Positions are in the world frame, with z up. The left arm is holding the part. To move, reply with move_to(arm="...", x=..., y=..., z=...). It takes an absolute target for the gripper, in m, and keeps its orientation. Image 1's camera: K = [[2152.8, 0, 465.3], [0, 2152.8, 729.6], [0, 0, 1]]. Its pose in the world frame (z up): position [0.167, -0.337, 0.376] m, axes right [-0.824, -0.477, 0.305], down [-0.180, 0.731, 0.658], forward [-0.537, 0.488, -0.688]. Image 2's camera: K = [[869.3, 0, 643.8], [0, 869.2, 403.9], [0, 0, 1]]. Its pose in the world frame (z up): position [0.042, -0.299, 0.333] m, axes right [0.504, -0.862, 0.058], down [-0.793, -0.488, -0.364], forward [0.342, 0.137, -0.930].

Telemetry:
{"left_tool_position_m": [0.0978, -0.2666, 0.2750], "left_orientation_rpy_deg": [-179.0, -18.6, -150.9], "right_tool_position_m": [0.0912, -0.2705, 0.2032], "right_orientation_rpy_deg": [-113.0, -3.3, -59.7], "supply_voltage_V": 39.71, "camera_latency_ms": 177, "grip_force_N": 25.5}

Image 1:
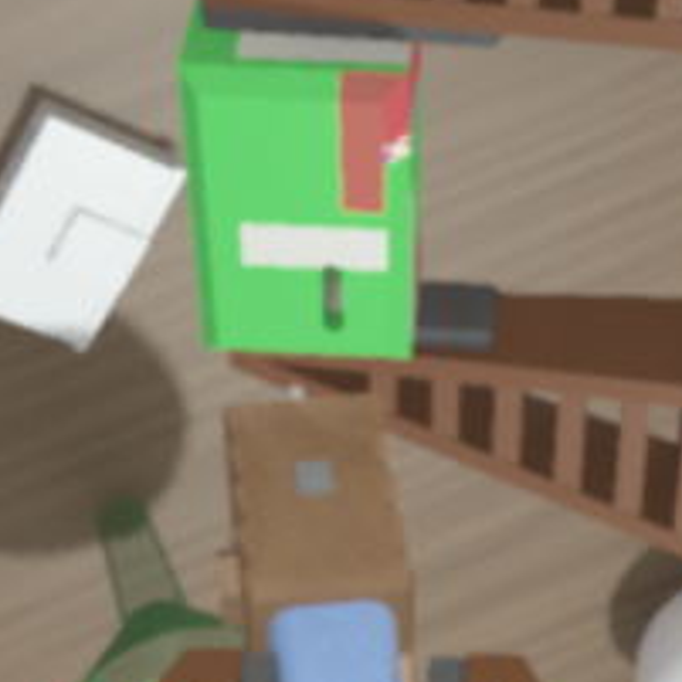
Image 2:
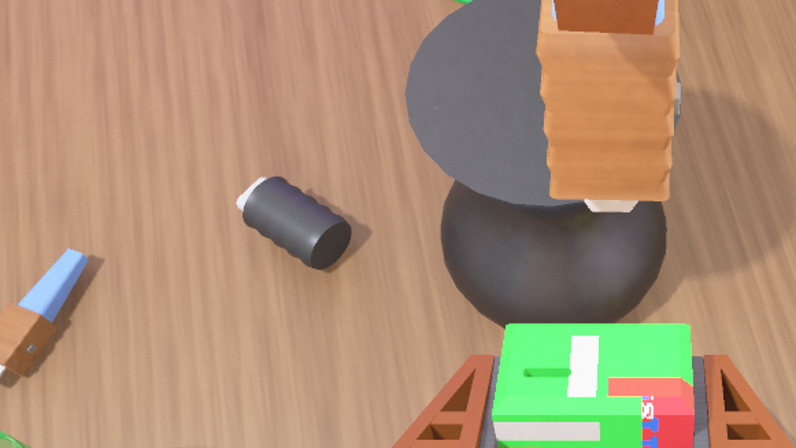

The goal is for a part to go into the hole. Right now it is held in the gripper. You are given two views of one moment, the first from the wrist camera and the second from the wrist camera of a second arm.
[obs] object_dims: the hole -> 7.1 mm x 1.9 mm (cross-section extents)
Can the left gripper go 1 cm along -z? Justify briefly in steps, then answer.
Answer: Now at [0.0978, -0.2666, 0.2750]
Move by [0.0000, 0.0000, -0.0100]
x: 0.0978 + 0.0000 = 0.0978
y: -0.2666 + 0.0000 = -0.2666
z: 0.2750 - 0.0100 = 0.2650
=> move_to(arm="left", x=0.0978, y=-0.2666, z=0.2650)
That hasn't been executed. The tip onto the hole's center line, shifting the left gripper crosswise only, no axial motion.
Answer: move_to(arm="left", x=0.0931, y=-0.2577, z=0.2743)
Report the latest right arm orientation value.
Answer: [-113.0, -3.3, -59.7]
